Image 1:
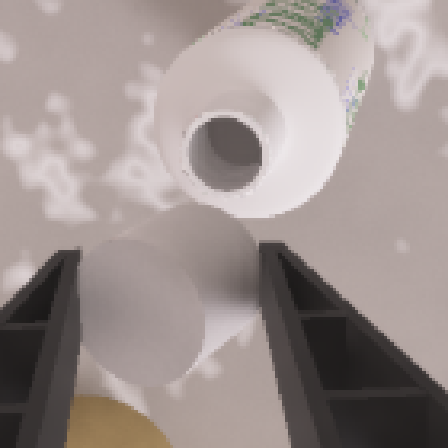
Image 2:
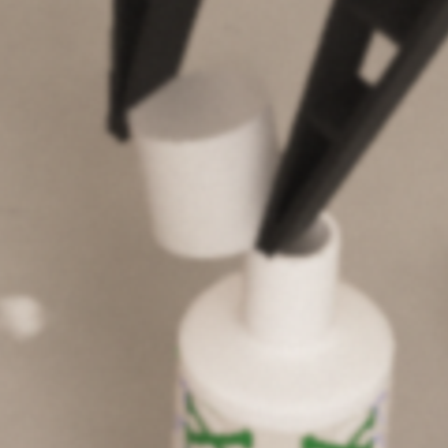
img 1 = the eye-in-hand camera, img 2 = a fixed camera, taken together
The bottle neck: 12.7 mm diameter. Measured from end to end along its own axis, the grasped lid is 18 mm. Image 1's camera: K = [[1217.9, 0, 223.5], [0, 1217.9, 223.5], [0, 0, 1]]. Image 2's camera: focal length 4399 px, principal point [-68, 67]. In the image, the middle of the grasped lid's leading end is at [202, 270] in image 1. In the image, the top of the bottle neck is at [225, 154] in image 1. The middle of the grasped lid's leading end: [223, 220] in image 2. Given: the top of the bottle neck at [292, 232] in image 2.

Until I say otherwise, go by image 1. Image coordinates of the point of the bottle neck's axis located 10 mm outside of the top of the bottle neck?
[211, 172]

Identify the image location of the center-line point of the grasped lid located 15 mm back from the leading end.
[146, 306]

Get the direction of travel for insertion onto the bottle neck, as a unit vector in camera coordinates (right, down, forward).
[0.17, -0.28, 0.94]

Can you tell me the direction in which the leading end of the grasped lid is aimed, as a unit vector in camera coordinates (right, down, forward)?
[0.44, -0.26, 0.86]

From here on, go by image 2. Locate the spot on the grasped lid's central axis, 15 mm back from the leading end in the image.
[202, 122]

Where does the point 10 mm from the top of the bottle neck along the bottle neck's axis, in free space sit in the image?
[296, 175]

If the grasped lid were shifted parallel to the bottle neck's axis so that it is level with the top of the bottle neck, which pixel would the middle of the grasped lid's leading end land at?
[220, 276]

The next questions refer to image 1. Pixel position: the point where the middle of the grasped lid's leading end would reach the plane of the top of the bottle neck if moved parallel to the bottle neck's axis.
[215, 247]

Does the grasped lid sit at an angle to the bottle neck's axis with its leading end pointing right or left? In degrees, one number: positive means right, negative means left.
+16

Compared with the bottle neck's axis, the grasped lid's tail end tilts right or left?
left

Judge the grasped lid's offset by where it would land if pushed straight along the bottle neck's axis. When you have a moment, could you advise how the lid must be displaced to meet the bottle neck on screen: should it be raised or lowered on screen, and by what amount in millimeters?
Raised, 13.3 mm

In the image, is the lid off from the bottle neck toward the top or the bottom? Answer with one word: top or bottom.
bottom

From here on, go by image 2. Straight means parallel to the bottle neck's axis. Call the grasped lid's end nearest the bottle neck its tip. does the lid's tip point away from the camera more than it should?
no

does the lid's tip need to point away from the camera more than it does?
yes
